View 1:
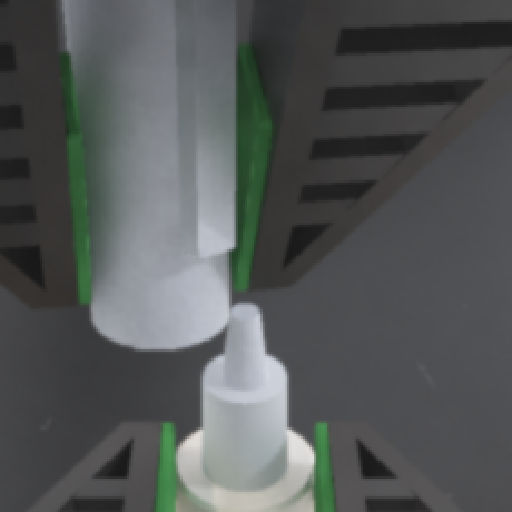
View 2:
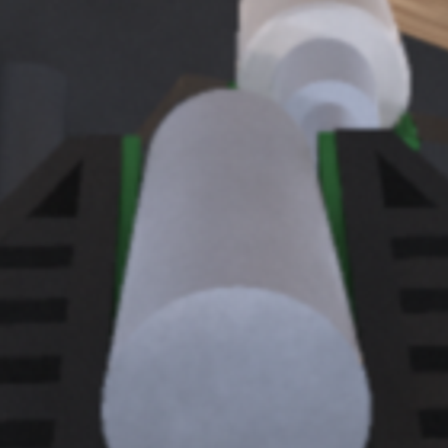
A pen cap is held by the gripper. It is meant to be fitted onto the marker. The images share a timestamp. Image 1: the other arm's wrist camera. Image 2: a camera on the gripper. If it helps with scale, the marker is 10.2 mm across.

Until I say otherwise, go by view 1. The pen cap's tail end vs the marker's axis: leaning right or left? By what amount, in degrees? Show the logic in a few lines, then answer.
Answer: Leading end at x=161, y=316
20 mm back along its center line: x=152, y=118
If it were straight, that would be at x=148, y=126
The difference has a component of 3.5 px right
At about 11.31 px/mm, that's 3.5 / 11.31 = 0.3 mm
Its tail end leans asin(0.3 / 20) = 1° that way, so its leading end points left
Answer: 1° right
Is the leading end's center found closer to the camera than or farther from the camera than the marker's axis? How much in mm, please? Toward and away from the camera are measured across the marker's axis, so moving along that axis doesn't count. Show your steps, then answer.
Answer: View 1: leading end at x=161, y=316, marker at x=244, y=311
View 2: leading end at x=229, y=169, marker at x=332, y=162
Let g be the gap along the axis, d the offset away from view 1's camera, and s the offset to the right in view 1
s ≈ -8.5 mm
In view 1 it looks -0.4 mm out along the axis: 0.82 g + 0.57 d + 0.03 s = -0.4
In view 2 it looks -0.5 mm out along the axis: 0.34 g - 0.91 d + 0.25 s = -0.5
Solving: g = 0.8 mm, d = -1.5 mm
Answer: 1.5 mm closer
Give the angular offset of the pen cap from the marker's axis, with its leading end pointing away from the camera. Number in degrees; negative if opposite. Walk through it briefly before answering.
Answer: Leading end at x=161, y=316
20 mm back along its center line: x=152, y=118
If it were straight, that would be at x=148, y=126
The difference has a component of 9.6 px farther from the camera
At about 5.04 px/mm, that's 9.6 / 5.04 = 1.9 mm
Its tail end leans asin(1.9 / 20) = 5° that way, so its leading end points closer to the camera
Answer: -5
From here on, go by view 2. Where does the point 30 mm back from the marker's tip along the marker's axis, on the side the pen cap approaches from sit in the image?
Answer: x=353, y=317
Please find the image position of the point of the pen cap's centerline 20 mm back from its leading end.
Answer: x=231, y=241
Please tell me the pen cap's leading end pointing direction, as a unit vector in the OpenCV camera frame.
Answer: [0.00, -0.27, 0.96]
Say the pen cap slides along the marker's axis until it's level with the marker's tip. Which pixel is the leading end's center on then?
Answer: x=229, y=166
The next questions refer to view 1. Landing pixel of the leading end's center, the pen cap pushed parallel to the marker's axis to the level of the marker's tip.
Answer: x=161, y=322
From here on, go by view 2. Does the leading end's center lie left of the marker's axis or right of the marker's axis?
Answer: Left
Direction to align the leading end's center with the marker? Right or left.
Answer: Right
